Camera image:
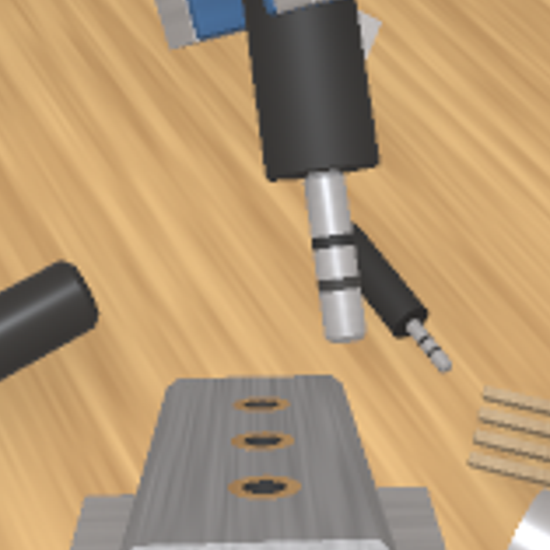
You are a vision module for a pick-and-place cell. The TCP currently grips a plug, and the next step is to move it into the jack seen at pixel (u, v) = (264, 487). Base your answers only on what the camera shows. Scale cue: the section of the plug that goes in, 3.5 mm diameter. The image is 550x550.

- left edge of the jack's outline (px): (242, 487)

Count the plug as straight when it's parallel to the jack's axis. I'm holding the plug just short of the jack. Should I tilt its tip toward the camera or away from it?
Away from the camera.

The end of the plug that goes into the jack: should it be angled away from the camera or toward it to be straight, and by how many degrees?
Away from the camera, 8°
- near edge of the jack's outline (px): (263, 494)
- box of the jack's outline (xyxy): [242, 480, 286, 494]
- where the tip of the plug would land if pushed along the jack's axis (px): (349, 492)
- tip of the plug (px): (346, 341)

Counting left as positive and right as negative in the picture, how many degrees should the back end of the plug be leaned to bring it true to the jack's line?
-7°

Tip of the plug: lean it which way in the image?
Left
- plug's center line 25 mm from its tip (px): (305, 44)
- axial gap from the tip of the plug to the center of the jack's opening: 12.2 mm

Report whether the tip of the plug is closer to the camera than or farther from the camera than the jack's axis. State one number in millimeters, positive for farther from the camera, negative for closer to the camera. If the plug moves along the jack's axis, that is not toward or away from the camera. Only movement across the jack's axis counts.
-1.6

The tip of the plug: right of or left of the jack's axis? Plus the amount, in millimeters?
right, 7.0 mm

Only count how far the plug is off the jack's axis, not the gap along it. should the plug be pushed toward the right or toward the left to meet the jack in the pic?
toward the left
